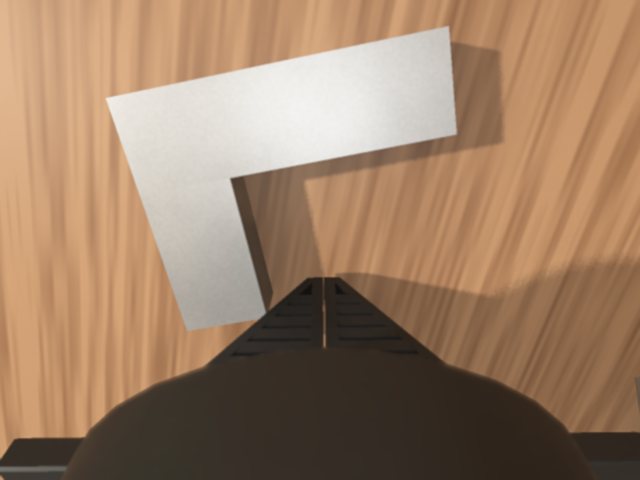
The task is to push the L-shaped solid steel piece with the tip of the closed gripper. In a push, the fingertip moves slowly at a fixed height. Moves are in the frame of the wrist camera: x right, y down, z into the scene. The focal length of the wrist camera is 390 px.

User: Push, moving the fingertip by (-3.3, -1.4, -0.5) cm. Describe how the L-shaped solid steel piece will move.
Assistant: It slides, and turns clockwise by about 30° (seen from above).

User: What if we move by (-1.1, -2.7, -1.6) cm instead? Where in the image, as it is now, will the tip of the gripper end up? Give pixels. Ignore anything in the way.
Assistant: (283, 195)

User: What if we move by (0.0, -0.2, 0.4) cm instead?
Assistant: (323, 285)
